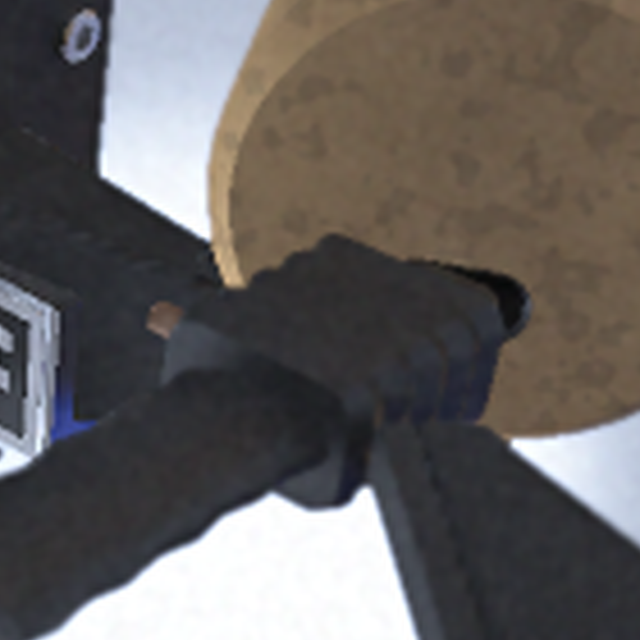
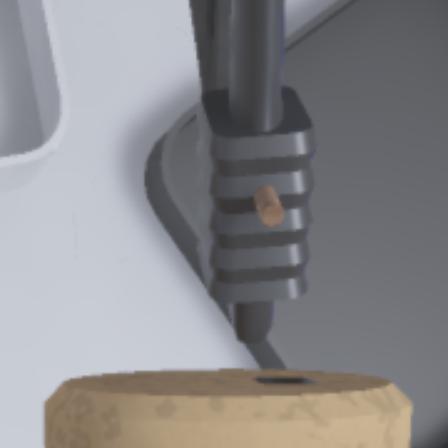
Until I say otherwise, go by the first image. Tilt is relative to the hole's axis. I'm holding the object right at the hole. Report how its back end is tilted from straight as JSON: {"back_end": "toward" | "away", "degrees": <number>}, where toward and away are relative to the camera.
{"back_end": "toward", "degrees": 4}
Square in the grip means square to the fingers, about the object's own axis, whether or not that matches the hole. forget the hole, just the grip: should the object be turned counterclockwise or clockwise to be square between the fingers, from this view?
counterclockwise
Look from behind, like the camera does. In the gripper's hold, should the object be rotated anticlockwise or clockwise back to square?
It should be rotated anticlockwise by 3 degrees.
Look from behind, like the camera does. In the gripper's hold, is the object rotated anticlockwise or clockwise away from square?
It's rotated clockwise by 3 degrees.
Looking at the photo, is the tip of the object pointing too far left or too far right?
It's pointing too far right.
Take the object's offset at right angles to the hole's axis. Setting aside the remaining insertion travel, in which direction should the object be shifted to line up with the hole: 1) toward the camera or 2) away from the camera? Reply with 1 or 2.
2
